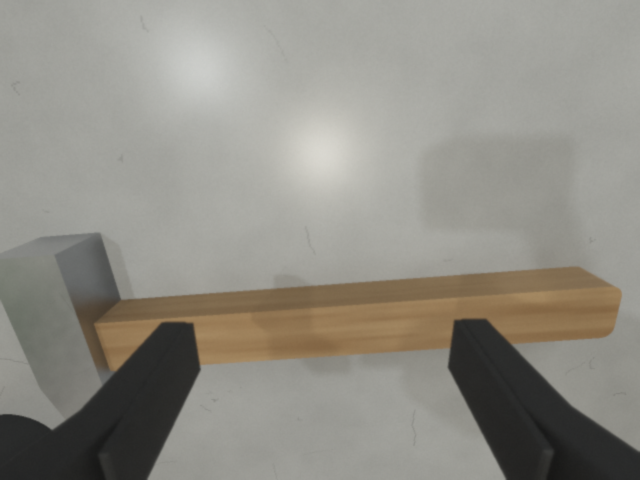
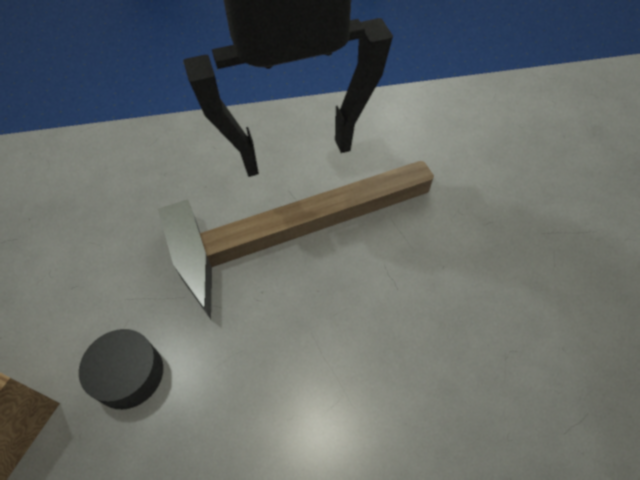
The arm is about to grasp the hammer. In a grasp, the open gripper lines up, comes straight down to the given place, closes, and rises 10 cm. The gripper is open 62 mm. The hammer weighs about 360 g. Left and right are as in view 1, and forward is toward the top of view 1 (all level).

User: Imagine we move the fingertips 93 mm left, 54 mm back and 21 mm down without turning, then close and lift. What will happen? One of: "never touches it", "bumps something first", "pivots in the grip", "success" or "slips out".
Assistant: never touches it
